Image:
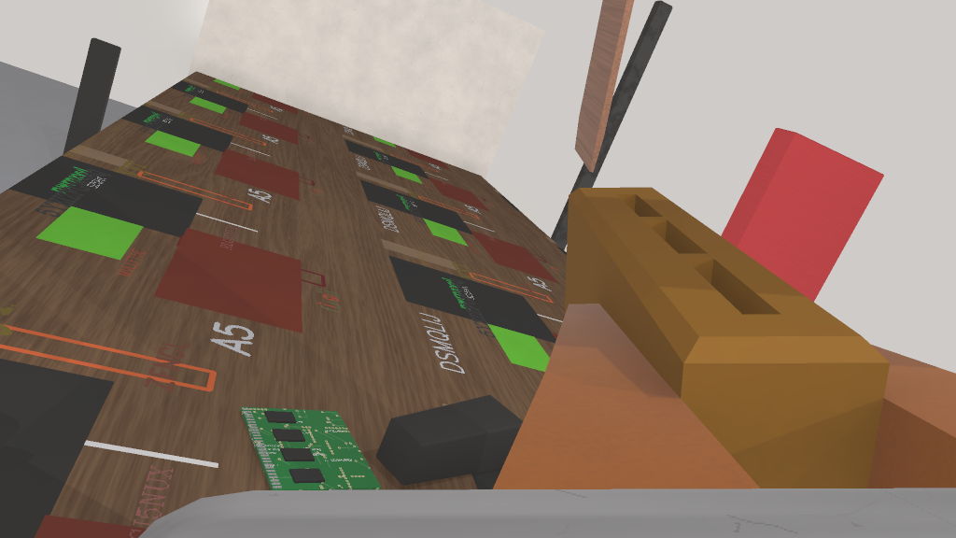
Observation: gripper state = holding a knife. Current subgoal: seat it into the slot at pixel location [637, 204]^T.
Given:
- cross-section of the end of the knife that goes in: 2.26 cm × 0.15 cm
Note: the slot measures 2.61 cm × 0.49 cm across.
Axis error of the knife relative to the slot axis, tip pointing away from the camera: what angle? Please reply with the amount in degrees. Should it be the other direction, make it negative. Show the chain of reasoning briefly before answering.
If it were straight, the knife would be seen about 82° from end-on
It's seen about 77° from end-on
Its back end leans 82 - 77 = 5° closer to the camera, so its tip points farther from the camera
=> 5

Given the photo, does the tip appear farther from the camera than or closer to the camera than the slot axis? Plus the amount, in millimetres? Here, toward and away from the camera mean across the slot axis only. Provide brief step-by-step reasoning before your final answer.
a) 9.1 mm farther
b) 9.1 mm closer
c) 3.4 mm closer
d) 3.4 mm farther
Tip at (583, 160), slot at (637, 204)
Gap along the axis ≈ 9.4 mm
Pushed straight in, it lands at (581, 199)
Its miss has a component of 2.8 px farther from the camera
Scale that way ≈ 0.82 px/mm
Offset = 2.8 / 0.82 = 3.4 mm
=> d

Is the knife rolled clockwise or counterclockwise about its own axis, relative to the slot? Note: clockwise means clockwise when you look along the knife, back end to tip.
Counterclockwise

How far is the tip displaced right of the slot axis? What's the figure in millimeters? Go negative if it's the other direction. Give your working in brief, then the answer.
Tip at (583, 160), slot at (637, 204)
Gap along the axis ≈ 9.4 mm
Pushed straight in, it lands at (581, 199)
Its miss has a component of 55.8 px left
Scale that way ≈ 4.38 px/mm
Offset = 55.8 / 4.38 = 12.7 mm
=> -12.7

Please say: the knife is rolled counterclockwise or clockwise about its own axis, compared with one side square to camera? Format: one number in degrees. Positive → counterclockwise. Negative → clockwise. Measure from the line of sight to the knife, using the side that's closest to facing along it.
13

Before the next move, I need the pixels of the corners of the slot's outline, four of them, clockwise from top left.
(615, 194), (635, 194), (663, 216), (639, 216)

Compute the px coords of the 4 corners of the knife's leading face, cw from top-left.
(574, 149), (577, 149), (593, 172), (589, 171)

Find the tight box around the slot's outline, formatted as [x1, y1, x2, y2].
[615, 194, 663, 216]

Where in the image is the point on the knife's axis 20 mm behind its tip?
(602, 72)

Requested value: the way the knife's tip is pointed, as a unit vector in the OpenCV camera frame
[-0.15, 0.91, 0.39]

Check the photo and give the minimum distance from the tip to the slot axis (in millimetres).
13.2
